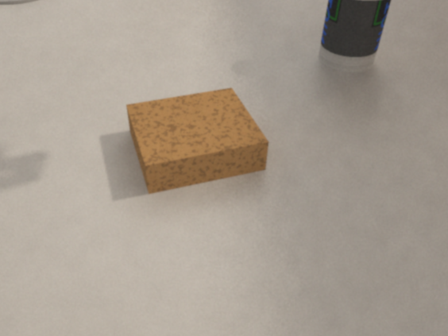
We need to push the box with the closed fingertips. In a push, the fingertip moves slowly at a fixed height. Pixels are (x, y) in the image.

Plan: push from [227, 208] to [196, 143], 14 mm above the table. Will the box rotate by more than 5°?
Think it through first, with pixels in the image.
In the image, it goes mostly up.
The center of mass is at [193, 136].
The push's line passes through the center of mass.
Pushing up, through the center of mass, slides it with almost no turn.
Answer: No.
